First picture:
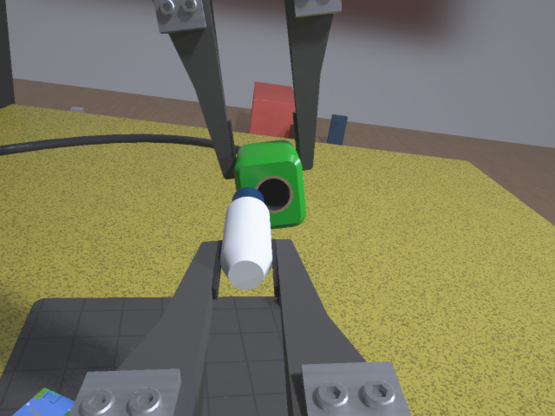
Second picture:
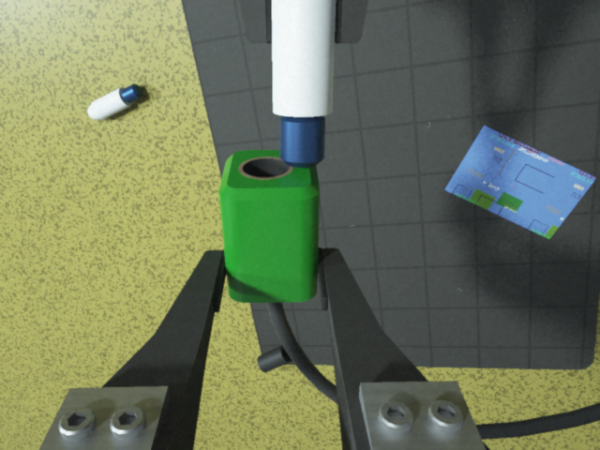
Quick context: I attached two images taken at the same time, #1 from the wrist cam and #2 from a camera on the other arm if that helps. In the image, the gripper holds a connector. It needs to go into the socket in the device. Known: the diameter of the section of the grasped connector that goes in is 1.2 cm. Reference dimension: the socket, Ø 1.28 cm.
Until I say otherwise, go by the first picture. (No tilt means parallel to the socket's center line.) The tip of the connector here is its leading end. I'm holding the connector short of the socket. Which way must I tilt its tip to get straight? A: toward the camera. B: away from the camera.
B
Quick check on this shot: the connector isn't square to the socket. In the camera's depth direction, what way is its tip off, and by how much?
Toward the camera, 9°
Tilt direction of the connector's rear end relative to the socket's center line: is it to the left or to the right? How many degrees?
0°
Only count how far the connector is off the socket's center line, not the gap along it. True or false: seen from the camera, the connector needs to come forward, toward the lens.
True
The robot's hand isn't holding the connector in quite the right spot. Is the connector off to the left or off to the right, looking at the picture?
It's off to the left.
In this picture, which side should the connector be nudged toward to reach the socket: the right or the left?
It should be nudged toward the right.
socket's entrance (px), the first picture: (273, 194)
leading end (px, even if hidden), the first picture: (247, 199)
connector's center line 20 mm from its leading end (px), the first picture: (247, 224)
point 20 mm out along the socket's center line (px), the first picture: (275, 211)
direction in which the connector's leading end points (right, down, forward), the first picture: [-0.03, -0.44, 0.90]
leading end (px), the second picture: (302, 163)
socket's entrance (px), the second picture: (265, 167)
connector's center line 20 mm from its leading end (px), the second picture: (302, 88)
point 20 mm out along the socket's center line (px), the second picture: (263, 94)
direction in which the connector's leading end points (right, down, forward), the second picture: [0.00, 0.93, 0.37]
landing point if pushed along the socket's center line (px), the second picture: (302, 166)
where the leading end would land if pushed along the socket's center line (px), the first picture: (248, 198)
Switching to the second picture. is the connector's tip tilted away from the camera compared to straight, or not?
no
